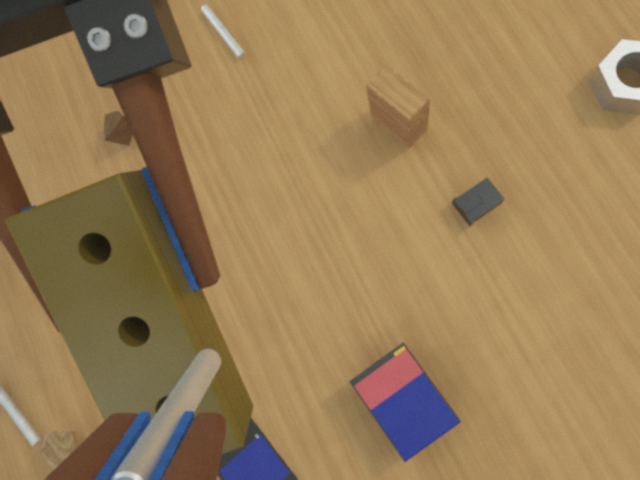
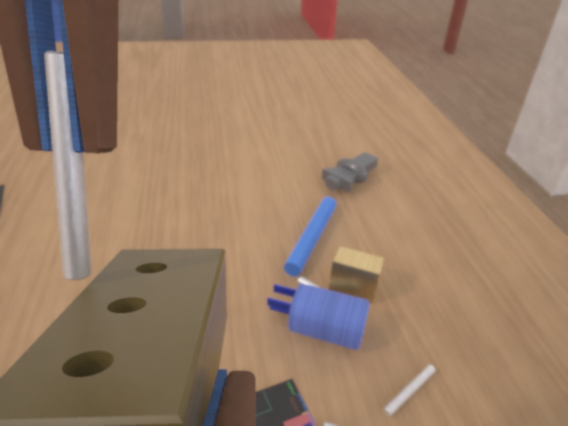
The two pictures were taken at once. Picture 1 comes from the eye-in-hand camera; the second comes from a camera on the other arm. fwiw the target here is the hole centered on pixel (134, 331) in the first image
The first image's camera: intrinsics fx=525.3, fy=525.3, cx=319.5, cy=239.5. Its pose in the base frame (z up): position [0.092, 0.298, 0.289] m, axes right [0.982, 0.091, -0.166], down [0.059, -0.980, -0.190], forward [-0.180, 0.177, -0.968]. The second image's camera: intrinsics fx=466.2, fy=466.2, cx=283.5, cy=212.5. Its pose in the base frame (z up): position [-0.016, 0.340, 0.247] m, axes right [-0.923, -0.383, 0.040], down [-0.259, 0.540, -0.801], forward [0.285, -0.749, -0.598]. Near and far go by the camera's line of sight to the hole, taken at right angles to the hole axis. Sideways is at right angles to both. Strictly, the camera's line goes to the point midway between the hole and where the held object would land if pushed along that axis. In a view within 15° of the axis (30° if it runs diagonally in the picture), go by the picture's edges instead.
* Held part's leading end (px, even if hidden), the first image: (209, 360)
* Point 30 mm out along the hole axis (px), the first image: (70, 395)
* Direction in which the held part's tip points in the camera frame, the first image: [0.04, -0.18, 0.98]
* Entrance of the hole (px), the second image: (126, 305)
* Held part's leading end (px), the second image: (77, 275)
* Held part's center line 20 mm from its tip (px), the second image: (70, 182)
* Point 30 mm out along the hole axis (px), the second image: (113, 145)
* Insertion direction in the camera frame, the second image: [0.00, 0.97, 0.23]
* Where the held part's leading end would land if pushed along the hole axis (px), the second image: (78, 282)
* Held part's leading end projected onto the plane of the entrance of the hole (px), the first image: (210, 357)

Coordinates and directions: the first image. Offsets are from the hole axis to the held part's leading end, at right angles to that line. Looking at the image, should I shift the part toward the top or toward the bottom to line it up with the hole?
Shift it toward the top of the image.

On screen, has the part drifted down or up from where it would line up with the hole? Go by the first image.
Down

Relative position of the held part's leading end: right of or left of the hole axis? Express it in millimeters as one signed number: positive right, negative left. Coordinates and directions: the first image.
17

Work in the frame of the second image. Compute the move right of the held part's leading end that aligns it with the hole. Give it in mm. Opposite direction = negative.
9

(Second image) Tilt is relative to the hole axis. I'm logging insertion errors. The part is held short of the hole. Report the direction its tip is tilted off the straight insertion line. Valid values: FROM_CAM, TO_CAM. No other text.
FROM_CAM
